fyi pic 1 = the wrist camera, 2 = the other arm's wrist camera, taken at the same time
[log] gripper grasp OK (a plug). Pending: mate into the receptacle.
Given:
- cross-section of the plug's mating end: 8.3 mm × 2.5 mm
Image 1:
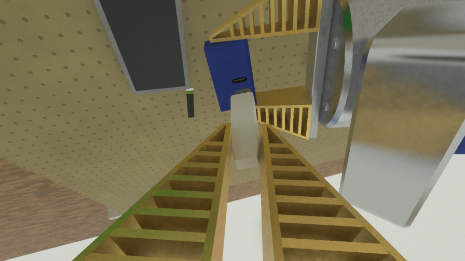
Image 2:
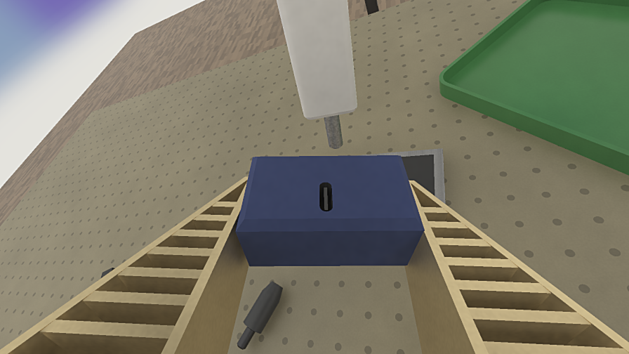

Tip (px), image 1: (242,91)
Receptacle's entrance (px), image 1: (239,80)
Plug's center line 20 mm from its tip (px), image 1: (244,118)
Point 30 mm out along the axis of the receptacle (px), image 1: (245,105)
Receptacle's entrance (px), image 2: (325,196)
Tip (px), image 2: (334,136)
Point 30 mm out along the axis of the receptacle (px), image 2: (329,69)
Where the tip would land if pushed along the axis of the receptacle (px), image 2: (331,196)
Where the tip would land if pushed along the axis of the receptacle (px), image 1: (239,78)
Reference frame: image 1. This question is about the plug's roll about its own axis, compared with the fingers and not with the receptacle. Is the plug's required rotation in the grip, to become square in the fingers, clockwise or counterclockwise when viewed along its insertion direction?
Clockwise
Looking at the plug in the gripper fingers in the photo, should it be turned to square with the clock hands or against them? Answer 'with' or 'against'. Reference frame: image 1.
with
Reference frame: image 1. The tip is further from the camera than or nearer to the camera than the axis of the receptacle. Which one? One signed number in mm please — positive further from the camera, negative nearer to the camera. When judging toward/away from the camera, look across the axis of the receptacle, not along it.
-1.3
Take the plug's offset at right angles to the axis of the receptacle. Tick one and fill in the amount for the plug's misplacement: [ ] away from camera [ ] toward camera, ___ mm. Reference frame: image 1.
Toward camera, 1.3 mm
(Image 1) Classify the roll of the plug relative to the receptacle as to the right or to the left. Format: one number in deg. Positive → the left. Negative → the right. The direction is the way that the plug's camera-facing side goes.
2
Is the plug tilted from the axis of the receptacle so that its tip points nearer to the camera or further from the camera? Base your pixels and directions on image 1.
Nearer
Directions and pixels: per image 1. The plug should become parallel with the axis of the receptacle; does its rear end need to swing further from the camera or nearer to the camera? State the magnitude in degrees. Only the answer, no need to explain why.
10° nearer
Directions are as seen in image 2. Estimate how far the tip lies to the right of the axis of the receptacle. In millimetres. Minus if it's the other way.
1.3
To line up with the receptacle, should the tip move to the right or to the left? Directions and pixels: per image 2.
Left
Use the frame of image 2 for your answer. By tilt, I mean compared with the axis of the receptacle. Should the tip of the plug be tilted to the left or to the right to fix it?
The tip should be tilted to the left.
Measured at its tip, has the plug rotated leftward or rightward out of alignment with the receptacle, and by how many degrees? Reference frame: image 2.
Rightward, 10°
